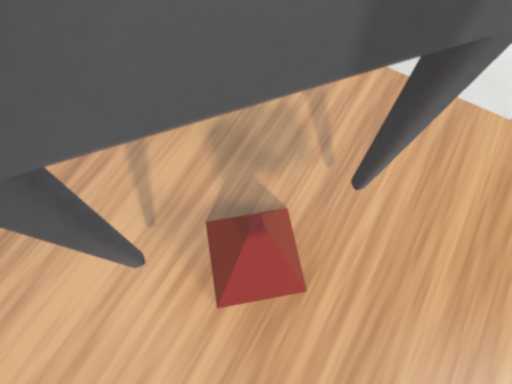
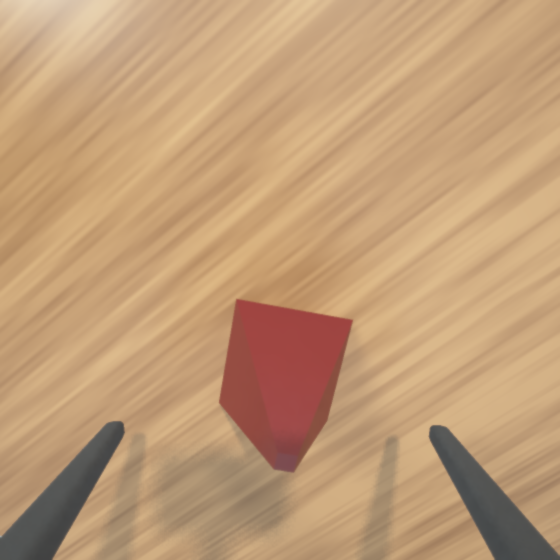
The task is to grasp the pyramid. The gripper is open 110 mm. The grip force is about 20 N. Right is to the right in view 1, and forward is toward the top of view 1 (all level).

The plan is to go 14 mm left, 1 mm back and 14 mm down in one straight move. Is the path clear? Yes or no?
Yes
